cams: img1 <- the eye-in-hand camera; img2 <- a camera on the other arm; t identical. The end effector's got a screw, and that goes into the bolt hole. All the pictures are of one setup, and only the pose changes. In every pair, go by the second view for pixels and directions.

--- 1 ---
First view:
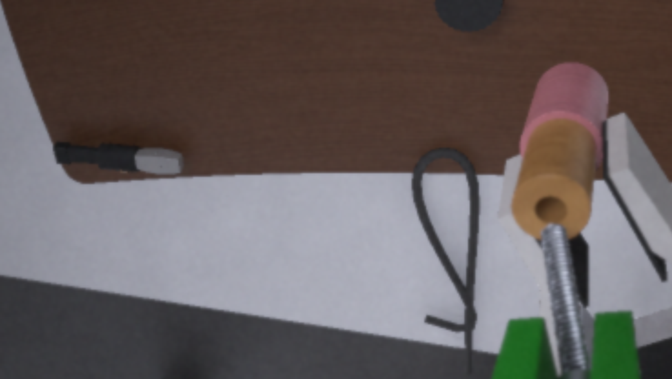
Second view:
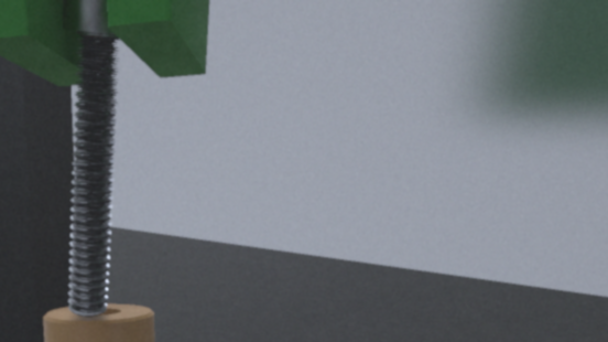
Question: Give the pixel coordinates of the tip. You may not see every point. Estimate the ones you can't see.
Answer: (87, 309)

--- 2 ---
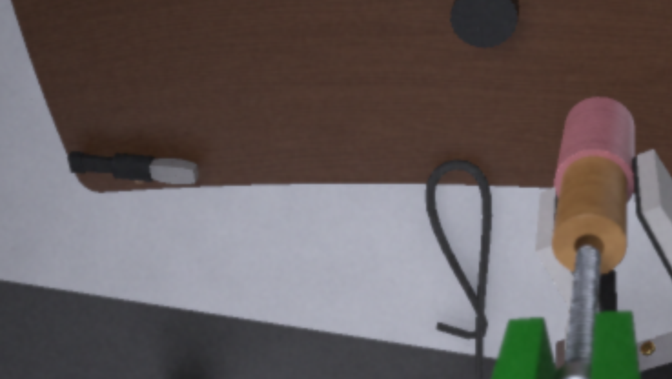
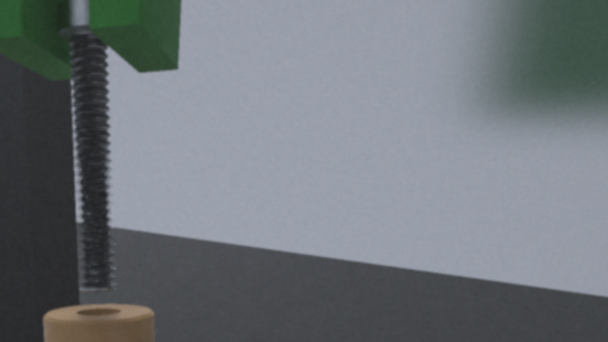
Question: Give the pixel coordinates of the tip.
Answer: (98, 290)

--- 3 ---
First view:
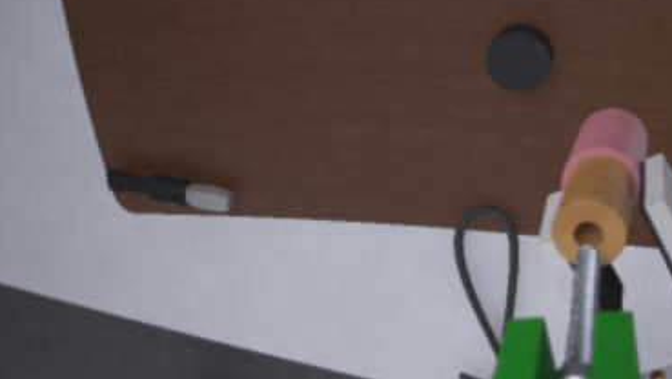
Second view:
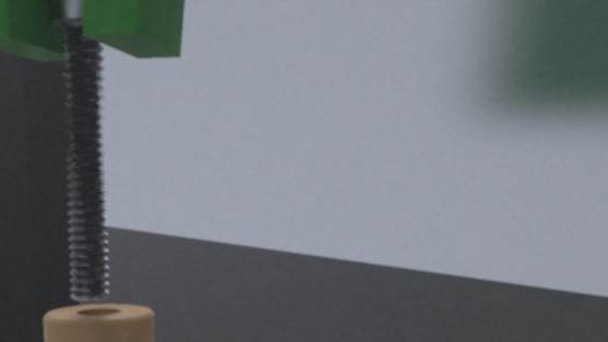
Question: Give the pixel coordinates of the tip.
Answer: (89, 297)

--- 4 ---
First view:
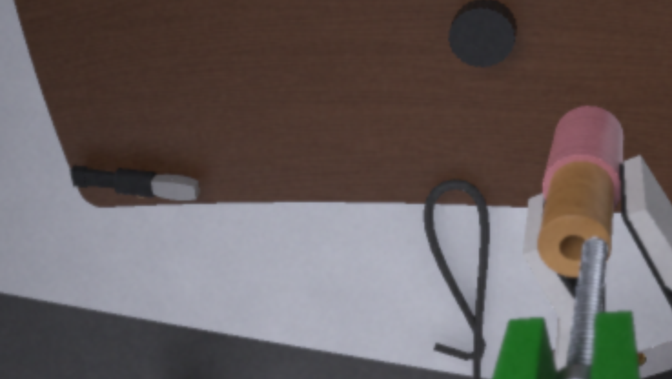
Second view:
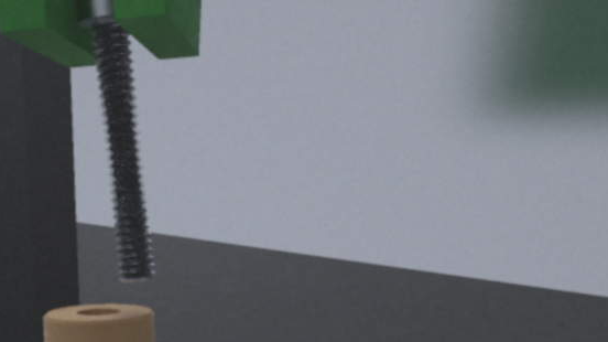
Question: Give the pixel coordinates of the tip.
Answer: (137, 279)

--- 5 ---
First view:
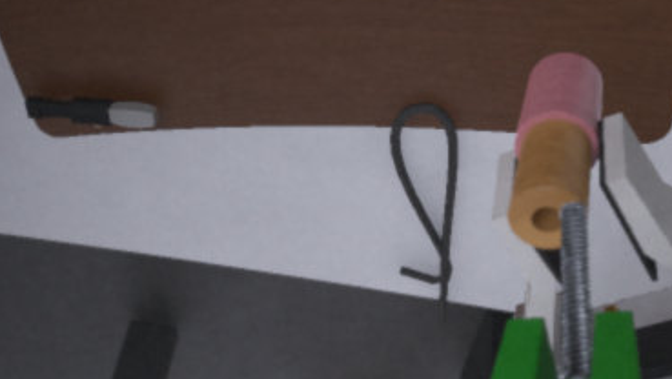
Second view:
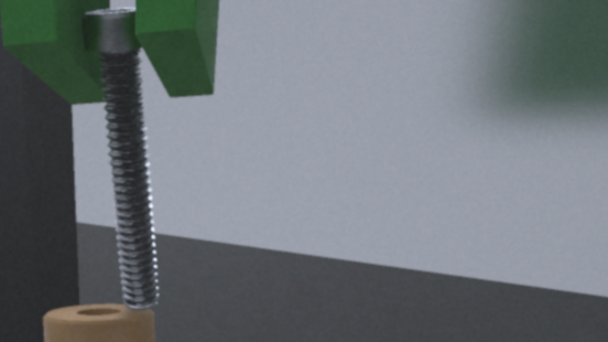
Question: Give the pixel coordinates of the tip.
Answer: (141, 301)

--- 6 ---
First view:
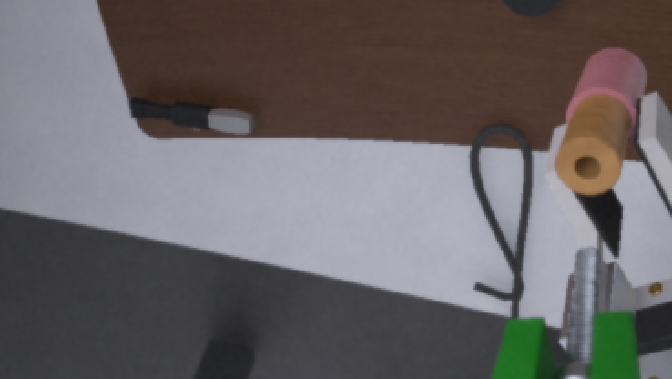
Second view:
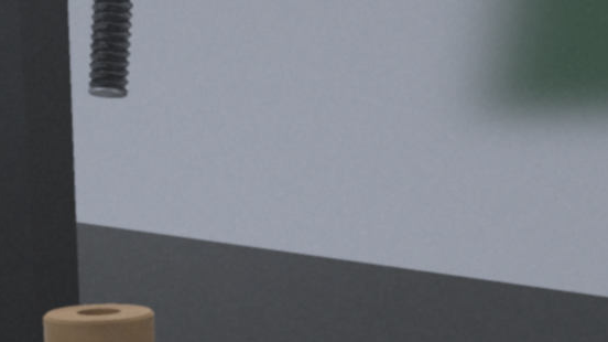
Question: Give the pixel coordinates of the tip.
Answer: (107, 95)
